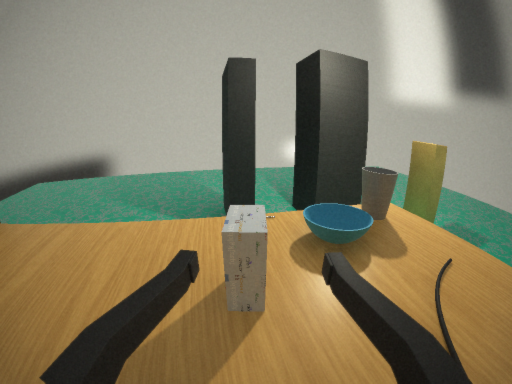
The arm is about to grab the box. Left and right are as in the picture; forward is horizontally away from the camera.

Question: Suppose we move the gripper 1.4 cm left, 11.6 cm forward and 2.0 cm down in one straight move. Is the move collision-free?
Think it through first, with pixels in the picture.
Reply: Path of the gripper's tip: (260, 263) to (245, 219)
Height above the table: 9.1 cm to 7.1 cm
Nothing is in the way.
Answer: Yes

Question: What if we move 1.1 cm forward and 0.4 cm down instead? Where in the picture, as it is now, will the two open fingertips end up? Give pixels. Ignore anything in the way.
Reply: (202, 257) and (318, 259)

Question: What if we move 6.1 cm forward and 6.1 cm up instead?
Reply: (211, 153) and (309, 154)
